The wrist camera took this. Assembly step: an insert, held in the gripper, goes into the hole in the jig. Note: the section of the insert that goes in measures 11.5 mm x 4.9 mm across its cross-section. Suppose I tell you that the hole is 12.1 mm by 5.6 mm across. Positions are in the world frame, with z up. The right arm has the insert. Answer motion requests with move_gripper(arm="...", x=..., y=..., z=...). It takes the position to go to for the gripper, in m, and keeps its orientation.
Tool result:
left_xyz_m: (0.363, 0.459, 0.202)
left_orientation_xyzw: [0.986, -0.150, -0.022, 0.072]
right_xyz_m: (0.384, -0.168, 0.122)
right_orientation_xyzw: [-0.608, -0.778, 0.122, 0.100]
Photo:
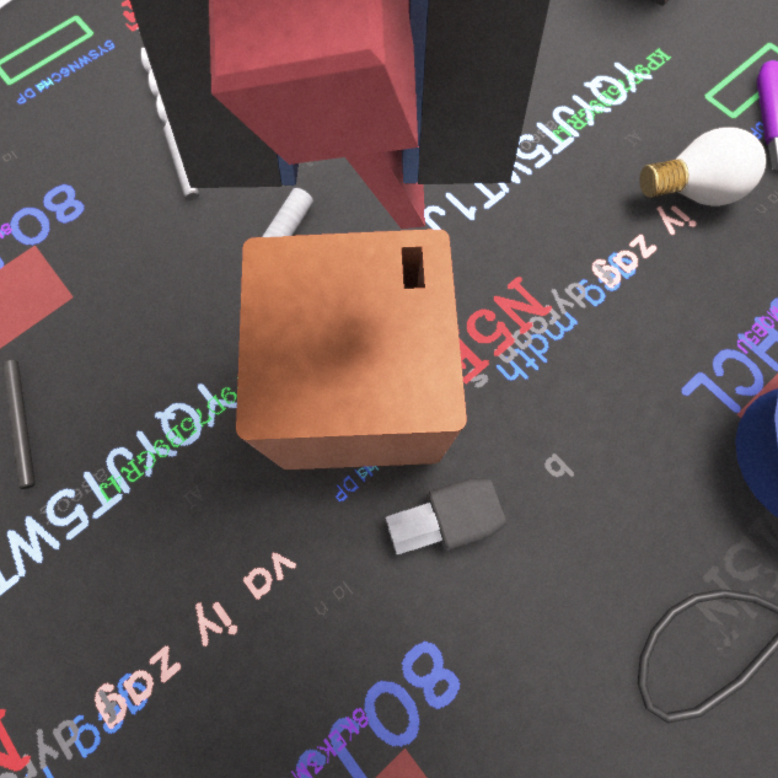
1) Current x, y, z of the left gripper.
(0.363, 0.459, 0.202)

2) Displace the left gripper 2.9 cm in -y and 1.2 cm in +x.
move_gripper(arm="left", x=0.375, y=0.430, z=0.202)
